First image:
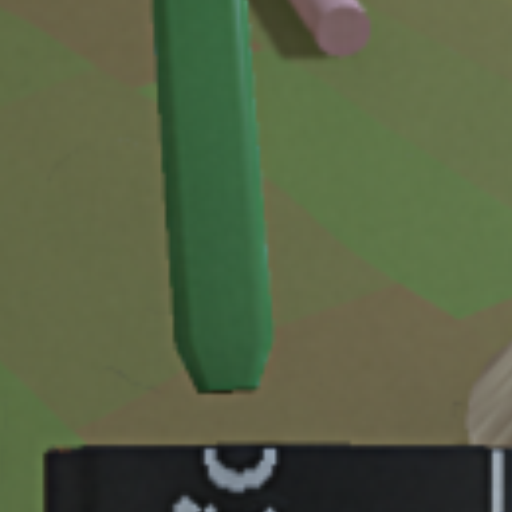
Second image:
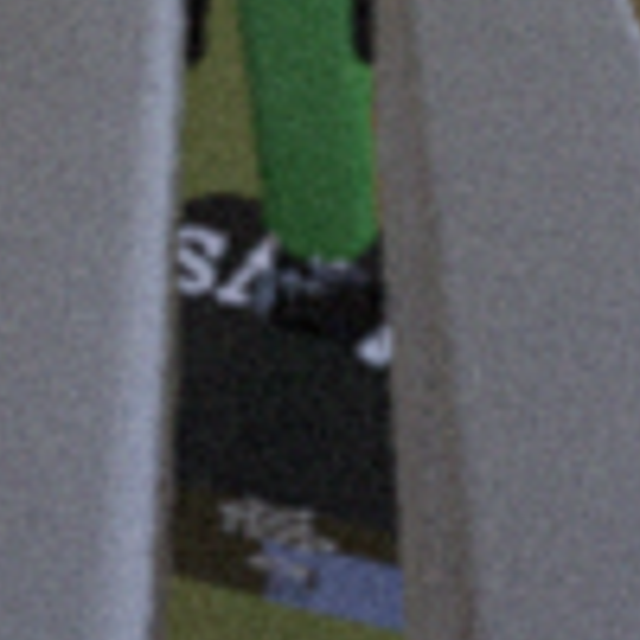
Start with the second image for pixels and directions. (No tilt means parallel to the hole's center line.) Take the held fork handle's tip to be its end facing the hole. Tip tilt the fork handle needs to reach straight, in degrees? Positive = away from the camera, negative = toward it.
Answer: +5°
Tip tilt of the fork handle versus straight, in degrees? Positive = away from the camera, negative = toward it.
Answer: -5°
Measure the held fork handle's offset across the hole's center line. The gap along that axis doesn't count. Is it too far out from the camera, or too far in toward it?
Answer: Too far out from the camera, 2.4 mm.
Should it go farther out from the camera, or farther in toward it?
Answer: Farther in toward the camera, 2.4 mm.
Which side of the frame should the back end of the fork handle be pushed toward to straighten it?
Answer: Right
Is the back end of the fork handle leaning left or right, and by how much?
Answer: Left, 4°
